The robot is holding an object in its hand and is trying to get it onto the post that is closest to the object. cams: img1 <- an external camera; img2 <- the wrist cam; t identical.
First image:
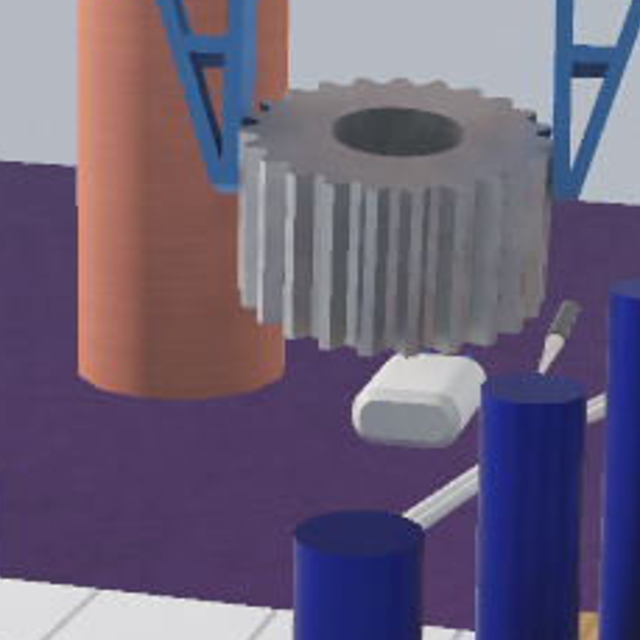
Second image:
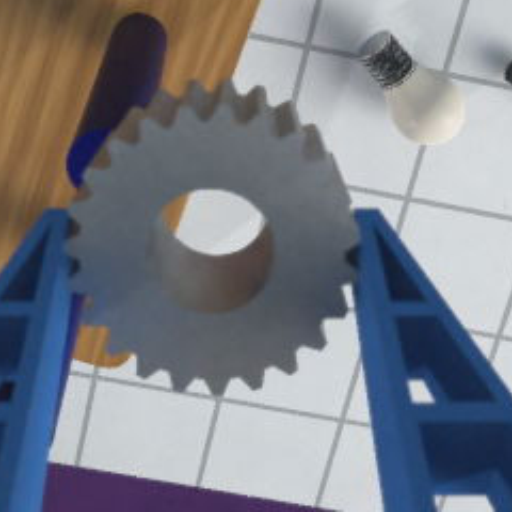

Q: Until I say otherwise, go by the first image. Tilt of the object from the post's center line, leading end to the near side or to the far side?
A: far side
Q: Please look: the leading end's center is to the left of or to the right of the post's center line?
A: left
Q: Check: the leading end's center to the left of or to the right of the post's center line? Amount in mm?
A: 18.6 mm left
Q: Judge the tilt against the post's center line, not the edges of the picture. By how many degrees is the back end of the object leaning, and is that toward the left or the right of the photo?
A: 2°, toward the right.
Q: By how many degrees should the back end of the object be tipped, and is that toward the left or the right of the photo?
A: 2°, toward the left.
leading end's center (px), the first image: [391, 287]
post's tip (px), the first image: [533, 388]
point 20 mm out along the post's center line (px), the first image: [537, 238]
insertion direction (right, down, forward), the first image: [-0.02, 0.98, 0.17]
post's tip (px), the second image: [106, 166]
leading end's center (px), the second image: [216, 202]
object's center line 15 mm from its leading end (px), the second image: [212, 234]
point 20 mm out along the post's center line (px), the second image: [90, 226]
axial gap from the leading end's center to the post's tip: 13.0 mm
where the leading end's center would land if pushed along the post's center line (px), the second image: [215, 165]
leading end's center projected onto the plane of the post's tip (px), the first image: [390, 384]
